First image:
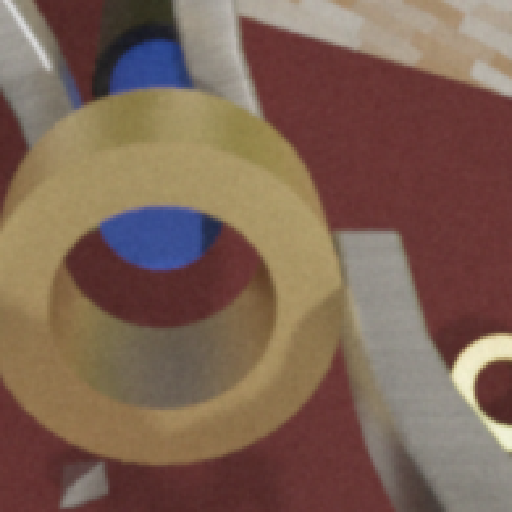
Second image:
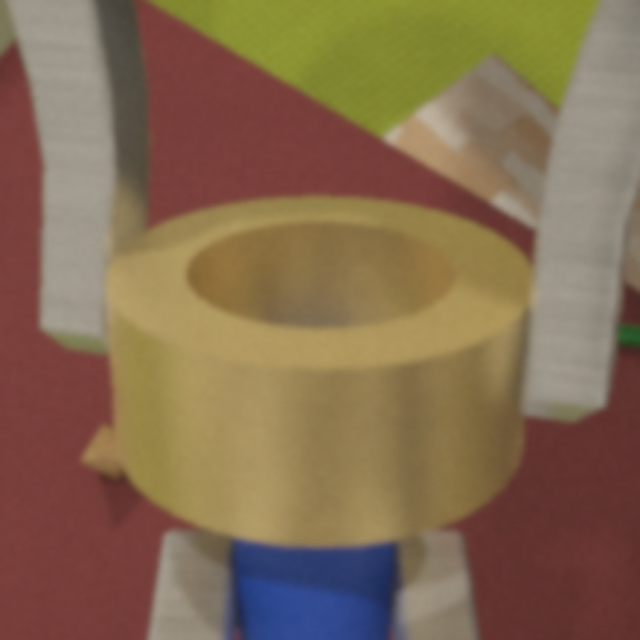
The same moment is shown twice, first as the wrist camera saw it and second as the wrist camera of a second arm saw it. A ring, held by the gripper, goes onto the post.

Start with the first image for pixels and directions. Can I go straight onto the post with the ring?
Yes. It's lined up and straight, so slide it straight on.
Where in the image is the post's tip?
[161, 212]
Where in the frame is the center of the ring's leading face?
[162, 238]
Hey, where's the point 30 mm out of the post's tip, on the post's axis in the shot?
[163, 339]
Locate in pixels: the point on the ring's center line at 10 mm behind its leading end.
[162, 277]
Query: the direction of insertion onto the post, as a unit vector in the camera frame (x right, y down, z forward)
[-0.01, -0.29, 0.96]
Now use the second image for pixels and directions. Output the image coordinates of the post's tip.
[314, 469]
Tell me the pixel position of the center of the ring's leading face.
[319, 430]
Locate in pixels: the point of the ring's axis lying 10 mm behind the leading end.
[320, 340]
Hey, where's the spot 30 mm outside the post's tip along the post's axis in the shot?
[314, 182]
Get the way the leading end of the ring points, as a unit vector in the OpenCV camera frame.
[0.00, 0.91, 0.41]
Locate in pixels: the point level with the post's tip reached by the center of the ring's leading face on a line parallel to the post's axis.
[319, 458]
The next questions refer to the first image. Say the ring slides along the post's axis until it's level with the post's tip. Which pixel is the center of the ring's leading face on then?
[161, 226]
